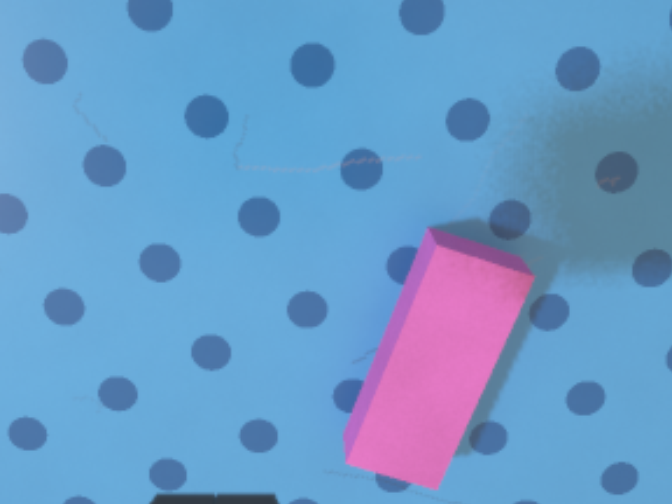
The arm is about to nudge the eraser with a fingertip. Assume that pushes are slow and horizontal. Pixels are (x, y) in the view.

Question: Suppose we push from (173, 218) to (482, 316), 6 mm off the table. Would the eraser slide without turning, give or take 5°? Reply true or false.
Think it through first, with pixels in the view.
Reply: In the view, it goes mostly right.
The center of mass is at (432, 360).
The push's line passes above the center of mass.
Pushing right, above the center of mass, turns it clockwise.
Answer: false
